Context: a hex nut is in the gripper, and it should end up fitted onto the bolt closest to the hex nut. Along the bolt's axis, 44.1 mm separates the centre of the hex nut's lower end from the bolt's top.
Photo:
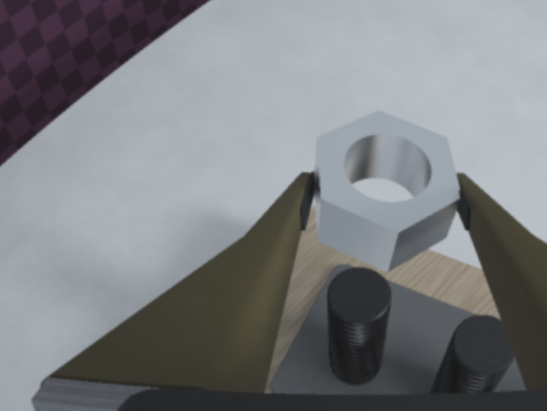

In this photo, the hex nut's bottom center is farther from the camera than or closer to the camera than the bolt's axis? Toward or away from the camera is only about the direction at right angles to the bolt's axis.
farther
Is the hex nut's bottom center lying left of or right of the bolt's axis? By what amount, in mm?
4.3 mm right
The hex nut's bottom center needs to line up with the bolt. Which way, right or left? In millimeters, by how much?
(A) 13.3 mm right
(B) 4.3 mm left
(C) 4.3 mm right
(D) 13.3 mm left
B
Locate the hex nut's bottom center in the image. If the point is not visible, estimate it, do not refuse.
(378, 209)
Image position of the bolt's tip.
(359, 293)
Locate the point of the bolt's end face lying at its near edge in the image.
(357, 320)
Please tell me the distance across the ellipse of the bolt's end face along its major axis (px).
61
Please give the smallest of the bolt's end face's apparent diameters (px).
53
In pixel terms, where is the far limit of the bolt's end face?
(361, 267)
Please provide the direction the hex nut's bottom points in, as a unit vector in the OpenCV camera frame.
[-0.11, 0.62, 0.78]
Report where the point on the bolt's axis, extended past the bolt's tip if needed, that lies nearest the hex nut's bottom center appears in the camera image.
(363, 224)
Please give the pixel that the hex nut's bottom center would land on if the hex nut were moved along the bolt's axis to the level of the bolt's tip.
(372, 280)
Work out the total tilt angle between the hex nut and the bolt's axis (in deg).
4
